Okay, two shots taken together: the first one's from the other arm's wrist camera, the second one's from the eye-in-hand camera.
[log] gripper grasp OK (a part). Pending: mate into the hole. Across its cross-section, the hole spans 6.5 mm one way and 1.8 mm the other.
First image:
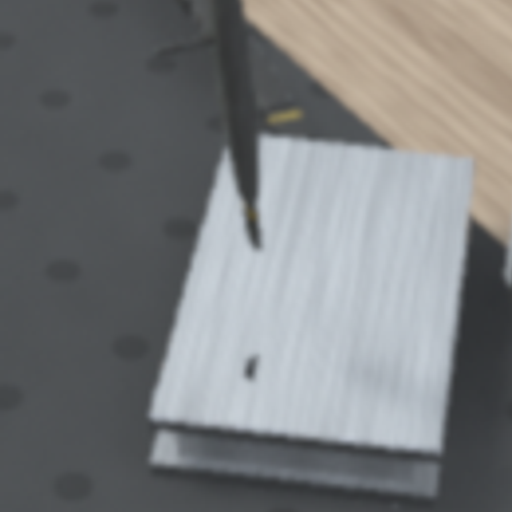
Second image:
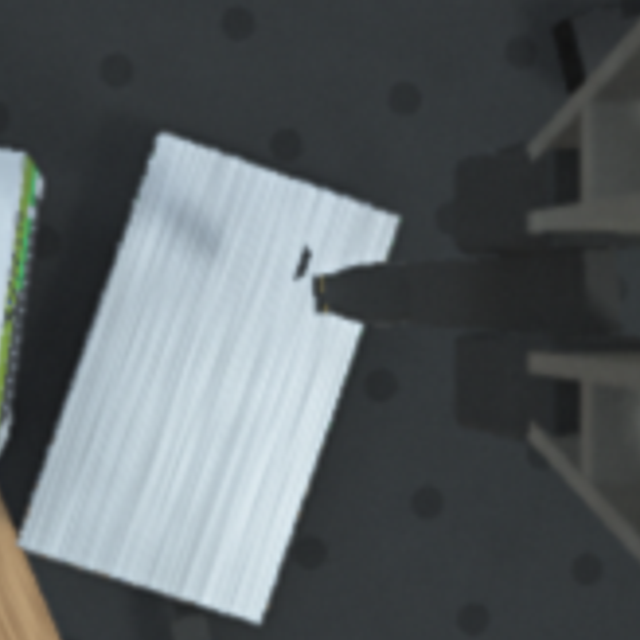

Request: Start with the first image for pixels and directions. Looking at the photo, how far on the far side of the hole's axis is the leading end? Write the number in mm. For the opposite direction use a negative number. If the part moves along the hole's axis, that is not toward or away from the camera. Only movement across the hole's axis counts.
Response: 4.7
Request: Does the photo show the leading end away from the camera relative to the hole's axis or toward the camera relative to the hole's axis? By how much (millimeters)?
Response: 4.7 mm away
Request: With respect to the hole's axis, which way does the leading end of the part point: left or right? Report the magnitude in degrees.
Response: 6 deg right
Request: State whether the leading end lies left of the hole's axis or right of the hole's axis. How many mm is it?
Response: 0.2 mm right
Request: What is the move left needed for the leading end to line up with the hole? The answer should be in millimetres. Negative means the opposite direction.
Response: 0.2
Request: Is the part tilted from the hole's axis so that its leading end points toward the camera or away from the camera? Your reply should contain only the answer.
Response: Away
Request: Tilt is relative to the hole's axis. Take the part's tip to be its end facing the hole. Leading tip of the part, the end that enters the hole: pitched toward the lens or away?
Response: Away
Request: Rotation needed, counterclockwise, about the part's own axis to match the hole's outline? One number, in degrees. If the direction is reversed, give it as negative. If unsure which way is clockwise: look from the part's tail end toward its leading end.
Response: -23
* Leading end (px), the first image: (253, 242)
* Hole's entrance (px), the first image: (250, 367)
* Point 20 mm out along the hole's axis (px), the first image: (252, 260)
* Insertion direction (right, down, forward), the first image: [-0.04, 0.67, 0.74]
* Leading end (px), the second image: (316, 294)
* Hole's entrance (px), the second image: (303, 263)
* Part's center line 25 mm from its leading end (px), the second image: (366, 293)
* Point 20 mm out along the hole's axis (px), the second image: (324, 263)
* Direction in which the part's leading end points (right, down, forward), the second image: [-0.21, 0.00, 0.98]
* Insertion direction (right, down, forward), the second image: [-0.11, -0.03, 0.99]
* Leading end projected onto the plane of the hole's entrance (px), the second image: (297, 291)
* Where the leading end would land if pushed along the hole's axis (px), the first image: (252, 346)
